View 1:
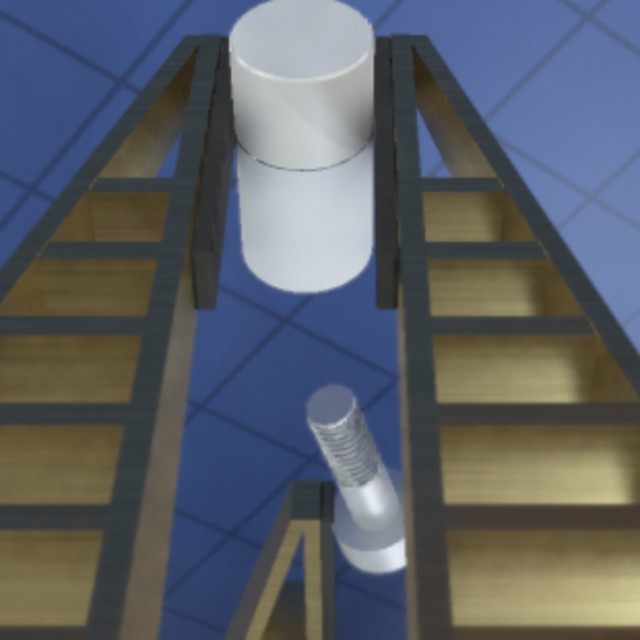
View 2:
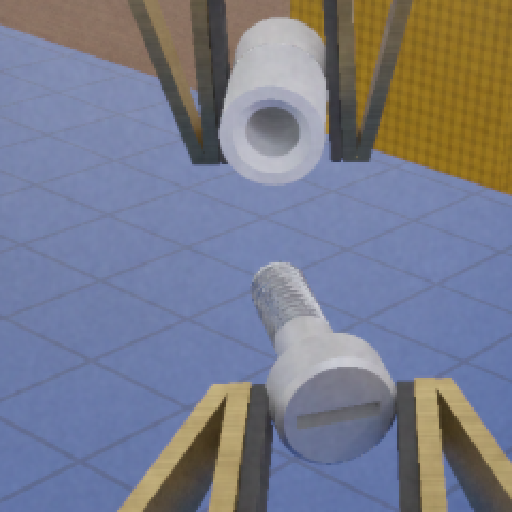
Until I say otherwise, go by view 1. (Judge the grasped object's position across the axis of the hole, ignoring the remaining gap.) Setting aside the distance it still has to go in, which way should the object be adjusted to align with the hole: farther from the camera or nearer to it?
Nearer

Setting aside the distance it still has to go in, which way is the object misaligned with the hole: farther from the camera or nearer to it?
Farther

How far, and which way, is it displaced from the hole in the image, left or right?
1.9 mm right

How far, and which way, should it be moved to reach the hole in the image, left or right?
1.9 mm left

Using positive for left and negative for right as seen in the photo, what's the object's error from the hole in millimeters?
-1.9 mm

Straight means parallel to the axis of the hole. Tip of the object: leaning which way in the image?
Left

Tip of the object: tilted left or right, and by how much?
Left by 15°
